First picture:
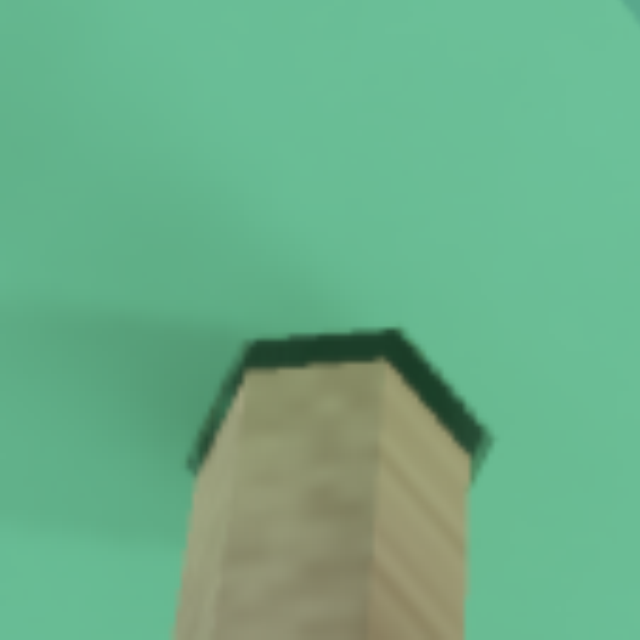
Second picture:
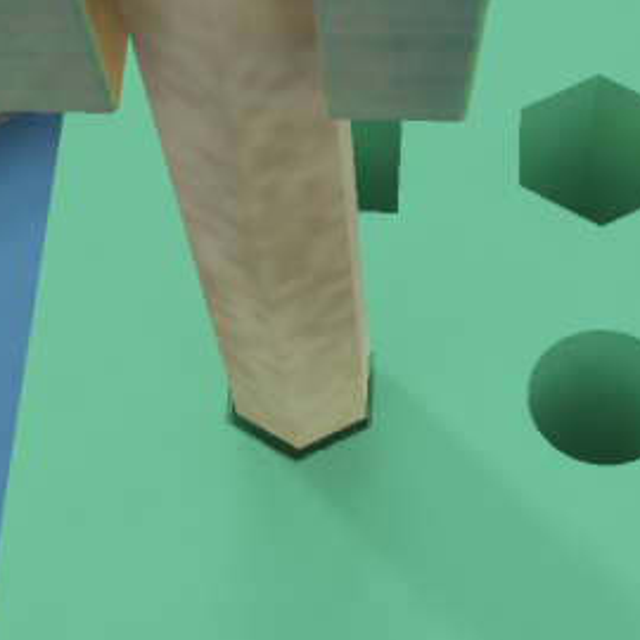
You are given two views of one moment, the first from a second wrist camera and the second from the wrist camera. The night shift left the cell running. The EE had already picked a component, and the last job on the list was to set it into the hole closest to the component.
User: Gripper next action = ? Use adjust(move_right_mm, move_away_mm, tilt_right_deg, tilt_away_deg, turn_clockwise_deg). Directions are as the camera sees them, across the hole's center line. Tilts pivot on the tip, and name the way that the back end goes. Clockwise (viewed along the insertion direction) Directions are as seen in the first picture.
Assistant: adjust(0.2, -0.2, 0, 0, 0)

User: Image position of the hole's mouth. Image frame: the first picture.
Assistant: x=339, y=451

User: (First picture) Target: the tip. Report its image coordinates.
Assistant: x=333, y=457

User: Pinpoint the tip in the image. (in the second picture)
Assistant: x=304, y=387

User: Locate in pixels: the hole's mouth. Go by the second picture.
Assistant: x=300, y=388

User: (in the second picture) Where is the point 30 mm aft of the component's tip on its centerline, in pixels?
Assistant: x=251, y=89

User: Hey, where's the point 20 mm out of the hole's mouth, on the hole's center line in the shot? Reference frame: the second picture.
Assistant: x=268, y=214

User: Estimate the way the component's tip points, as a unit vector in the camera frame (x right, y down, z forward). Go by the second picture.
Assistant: [0.00, 0.34, 0.94]

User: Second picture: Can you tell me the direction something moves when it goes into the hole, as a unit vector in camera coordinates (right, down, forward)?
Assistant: [0.00, 0.34, 0.94]

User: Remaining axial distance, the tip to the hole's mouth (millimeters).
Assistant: 0 mm

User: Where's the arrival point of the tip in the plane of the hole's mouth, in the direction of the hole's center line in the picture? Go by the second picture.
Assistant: x=304, y=388

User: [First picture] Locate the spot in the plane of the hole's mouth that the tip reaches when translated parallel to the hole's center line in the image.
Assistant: x=333, y=455
